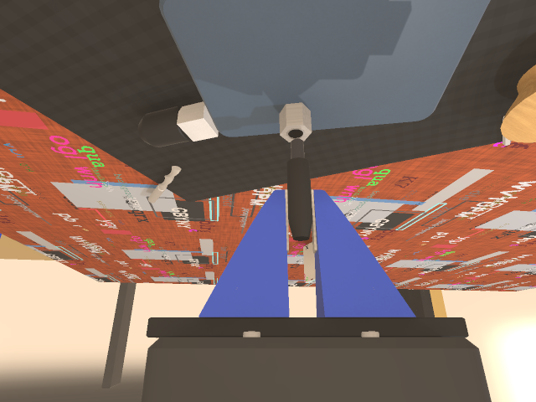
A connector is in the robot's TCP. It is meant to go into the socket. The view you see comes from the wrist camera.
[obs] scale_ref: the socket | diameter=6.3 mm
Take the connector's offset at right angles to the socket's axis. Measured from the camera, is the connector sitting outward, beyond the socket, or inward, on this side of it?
Outward
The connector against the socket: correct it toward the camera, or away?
toward the camera
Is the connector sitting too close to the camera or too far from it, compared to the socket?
Too far
